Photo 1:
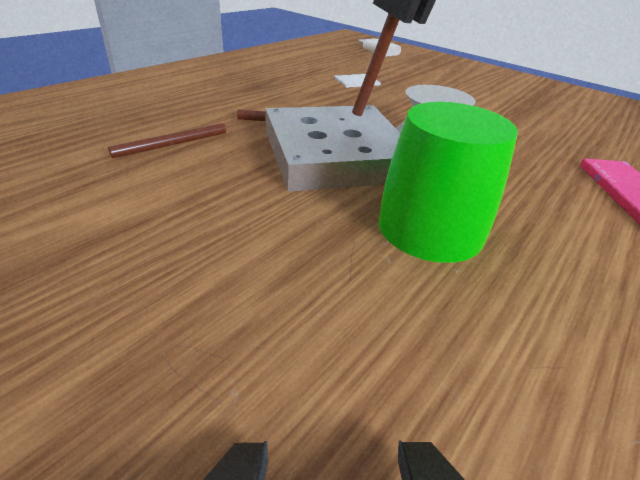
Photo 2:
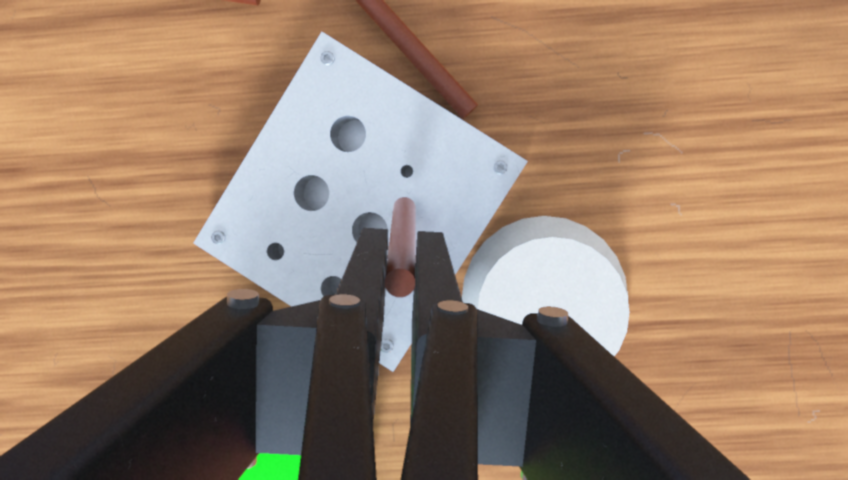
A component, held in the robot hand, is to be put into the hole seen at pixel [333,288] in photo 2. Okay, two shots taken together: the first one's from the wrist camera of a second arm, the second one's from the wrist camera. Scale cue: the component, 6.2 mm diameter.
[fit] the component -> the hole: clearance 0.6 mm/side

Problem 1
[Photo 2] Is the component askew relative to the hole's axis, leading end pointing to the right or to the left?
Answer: Left

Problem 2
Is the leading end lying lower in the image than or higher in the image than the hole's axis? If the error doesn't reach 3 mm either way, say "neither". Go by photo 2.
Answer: Higher

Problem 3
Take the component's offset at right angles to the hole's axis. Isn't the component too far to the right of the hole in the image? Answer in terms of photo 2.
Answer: Yes

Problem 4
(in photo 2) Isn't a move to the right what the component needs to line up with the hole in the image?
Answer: No

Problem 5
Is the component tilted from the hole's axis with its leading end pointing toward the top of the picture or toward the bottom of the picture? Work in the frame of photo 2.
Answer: Up

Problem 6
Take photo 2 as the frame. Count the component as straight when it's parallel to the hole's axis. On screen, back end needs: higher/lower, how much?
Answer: Higher, 13°
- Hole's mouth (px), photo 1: (364, 149)
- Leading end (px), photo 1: (357, 113)
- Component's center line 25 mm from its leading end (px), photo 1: (373, 70)
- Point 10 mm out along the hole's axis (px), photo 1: (367, 131)
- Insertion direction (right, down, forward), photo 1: [-0.07, 0.78, 0.62]
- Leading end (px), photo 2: (404, 207)
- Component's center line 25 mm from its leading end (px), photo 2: (402, 231)
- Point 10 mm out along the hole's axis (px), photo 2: (326, 292)
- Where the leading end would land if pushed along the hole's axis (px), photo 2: (406, 207)
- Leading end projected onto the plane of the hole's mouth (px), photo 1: (355, 125)
